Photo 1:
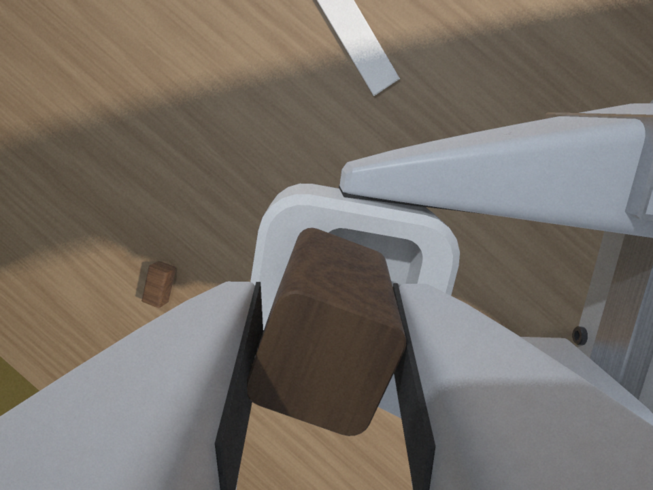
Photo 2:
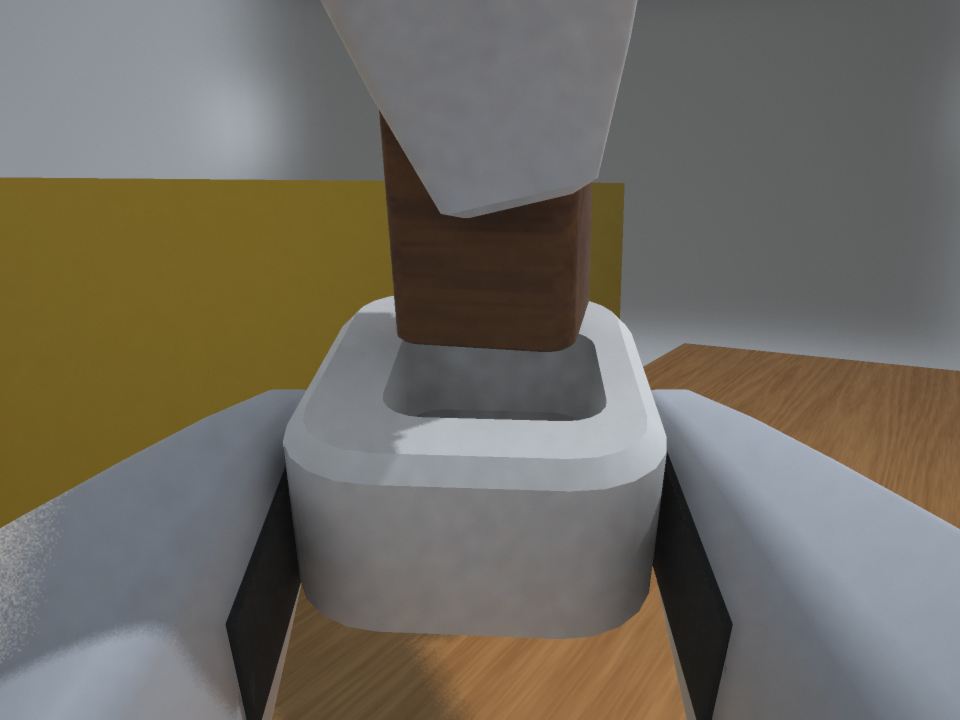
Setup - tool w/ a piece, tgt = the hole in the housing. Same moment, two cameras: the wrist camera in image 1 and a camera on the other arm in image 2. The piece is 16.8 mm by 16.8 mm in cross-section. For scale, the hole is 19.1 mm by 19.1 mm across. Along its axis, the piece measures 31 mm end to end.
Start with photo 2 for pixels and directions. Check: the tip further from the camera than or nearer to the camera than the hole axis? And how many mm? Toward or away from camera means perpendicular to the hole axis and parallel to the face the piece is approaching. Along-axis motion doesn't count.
further, 6.7 mm
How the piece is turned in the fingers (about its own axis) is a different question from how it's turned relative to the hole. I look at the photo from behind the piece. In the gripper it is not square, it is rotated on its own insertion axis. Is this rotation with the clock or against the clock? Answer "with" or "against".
with
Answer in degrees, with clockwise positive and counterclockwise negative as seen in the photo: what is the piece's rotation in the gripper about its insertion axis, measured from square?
+20°
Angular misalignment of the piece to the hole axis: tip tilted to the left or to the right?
right
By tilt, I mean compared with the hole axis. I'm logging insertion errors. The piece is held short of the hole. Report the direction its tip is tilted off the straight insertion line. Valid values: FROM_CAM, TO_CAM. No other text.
TO_CAM
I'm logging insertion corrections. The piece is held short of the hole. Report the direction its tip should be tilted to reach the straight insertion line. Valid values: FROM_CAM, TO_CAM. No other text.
FROM_CAM
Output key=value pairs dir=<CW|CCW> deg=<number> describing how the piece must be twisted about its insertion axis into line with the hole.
dir=CCW deg=11
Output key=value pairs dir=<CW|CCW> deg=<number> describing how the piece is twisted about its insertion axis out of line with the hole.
dir=CW deg=11
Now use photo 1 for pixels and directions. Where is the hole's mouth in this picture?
[365, 282]
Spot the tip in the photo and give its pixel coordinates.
[330, 280]
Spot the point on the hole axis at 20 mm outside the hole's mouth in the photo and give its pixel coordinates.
[375, 325]
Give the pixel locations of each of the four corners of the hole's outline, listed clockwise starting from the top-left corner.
[324, 224], [427, 242], [404, 337], [306, 321]
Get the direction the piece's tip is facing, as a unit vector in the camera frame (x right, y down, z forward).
[0.03, -0.28, 0.96]
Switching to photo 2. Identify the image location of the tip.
[498, 317]
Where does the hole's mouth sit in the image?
[496, 368]
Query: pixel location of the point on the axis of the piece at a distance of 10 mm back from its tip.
[495, 217]
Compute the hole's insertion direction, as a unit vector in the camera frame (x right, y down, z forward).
[0.00, 0.91, 0.42]
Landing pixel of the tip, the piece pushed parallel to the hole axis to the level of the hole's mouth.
[497, 339]
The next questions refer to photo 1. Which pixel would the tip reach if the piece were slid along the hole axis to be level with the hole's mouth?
[330, 276]
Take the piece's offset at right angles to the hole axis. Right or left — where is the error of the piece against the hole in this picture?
Left
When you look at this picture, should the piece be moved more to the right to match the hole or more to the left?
right
